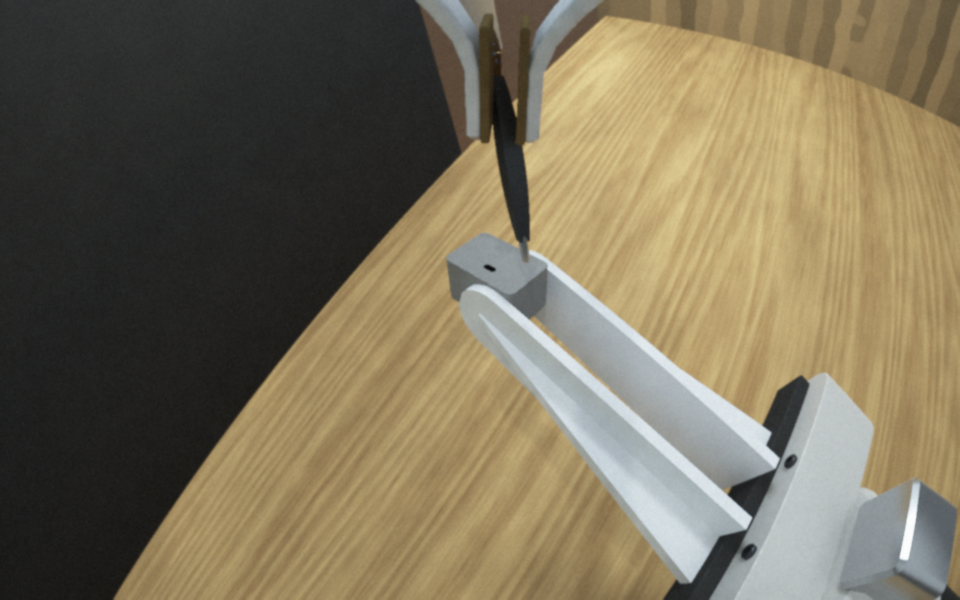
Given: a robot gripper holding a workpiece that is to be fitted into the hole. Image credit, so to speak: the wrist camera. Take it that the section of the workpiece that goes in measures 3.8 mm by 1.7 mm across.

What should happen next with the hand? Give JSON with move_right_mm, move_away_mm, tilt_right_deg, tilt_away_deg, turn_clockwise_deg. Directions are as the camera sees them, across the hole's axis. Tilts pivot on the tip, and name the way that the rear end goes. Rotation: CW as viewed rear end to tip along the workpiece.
{"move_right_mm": -10.0, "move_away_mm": 11.8, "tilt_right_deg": 7, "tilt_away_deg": -21, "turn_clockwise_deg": -29}
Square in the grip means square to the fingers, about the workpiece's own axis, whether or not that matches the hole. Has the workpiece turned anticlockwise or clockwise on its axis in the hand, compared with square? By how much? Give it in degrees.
Hard to tell from this view: somewhere between 4° clockwise and 24° anticlockwise. I'd look again from closer, or from another side.
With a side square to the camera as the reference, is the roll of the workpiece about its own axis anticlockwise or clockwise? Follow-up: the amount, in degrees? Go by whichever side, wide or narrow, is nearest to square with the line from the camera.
Can't tell exactly from this view: probably between 3° anticlockwise and 32° anticlockwise. A closer look or another angle would help.
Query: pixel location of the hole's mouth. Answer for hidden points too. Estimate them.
(489, 268)
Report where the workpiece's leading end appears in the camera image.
(525, 260)
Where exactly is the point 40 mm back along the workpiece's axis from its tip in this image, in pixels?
(501, 105)
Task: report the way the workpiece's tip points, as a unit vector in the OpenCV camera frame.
[0.17, 0.92, 0.37]
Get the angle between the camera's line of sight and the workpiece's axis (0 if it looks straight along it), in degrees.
72°
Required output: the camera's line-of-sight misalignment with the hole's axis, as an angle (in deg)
51°
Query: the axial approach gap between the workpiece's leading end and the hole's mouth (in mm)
11.9 mm
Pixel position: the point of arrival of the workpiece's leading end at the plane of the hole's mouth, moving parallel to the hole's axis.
(525, 294)
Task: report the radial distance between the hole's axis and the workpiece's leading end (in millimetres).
15.5 mm
